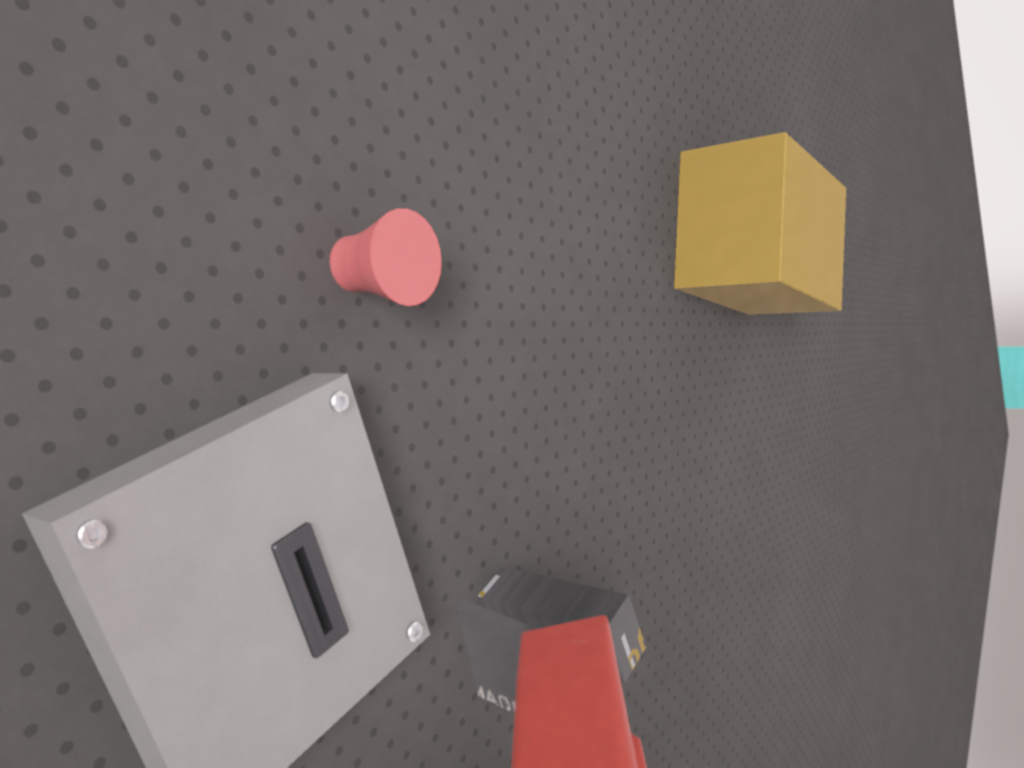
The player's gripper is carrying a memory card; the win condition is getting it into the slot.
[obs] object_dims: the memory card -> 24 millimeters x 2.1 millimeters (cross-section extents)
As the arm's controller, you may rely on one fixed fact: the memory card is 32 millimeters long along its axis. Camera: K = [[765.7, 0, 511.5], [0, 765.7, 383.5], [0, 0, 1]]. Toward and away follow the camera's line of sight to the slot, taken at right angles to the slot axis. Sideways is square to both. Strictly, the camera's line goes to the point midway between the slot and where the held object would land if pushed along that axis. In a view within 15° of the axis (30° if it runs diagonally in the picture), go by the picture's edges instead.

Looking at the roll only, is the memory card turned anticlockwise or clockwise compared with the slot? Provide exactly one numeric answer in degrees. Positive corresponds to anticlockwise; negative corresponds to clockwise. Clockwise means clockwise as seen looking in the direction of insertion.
3
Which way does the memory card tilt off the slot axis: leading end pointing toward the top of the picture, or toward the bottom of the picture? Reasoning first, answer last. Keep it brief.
Leading end at (470, 648)
10 mm back along its center line: (510, 666)
If it were straight, that would be at (509, 661)
The difference has a component of 4.8 px toward the bottom of the picture
At about 5.54 px/mm, that's 4.8 / 5.54 = 0.9 mm
Its back end leans asin(0.9 / 10) = 5° that way, so its leading end points toward the top of the picture
Answer: up
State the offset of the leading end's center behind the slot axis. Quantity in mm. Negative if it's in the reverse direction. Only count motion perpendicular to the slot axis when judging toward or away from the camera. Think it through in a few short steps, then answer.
Leading end at (470, 648), slot at (314, 591)
Gap along the axis ≈ 57.0 mm
Pushed straight in, it lands at (298, 594)
Its miss has a component of 13.7 px toward the viewer
Scale that way ≈ 3.17 px/mm
Offset = 13.7 / 3.17 = 4.3 mm
Answer: -4.3
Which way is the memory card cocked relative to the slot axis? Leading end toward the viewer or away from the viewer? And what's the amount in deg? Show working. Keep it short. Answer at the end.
Leading end at (470, 648)
10 mm back along its center line: (510, 666)
If it were straight, that would be at (509, 661)
The difference has a component of 3.0 px away from the viewer
At about 3.08 px/mm, that's 3.0 / 3.08 = 1.0 mm
Its back end leans asin(1.0 / 10) = 6° that way, so its leading end points toward the viewer
Answer: toward, 6°
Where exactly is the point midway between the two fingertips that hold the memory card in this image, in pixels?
(583, 687)
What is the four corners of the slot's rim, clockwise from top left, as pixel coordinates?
(293, 552), (303, 545), (333, 628), (324, 636)
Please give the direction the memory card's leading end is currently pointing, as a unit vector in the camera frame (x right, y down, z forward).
[-0.80, -0.14, 0.58]
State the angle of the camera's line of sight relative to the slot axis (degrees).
39°
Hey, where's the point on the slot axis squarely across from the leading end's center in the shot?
(485, 644)
